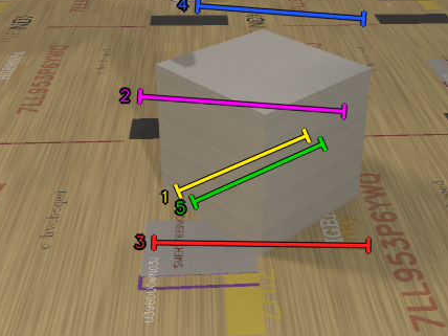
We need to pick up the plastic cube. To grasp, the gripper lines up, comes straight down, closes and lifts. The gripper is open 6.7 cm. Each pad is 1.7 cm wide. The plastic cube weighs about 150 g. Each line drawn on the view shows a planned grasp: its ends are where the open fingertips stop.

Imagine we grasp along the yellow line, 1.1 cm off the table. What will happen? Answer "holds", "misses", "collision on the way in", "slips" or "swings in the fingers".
holds
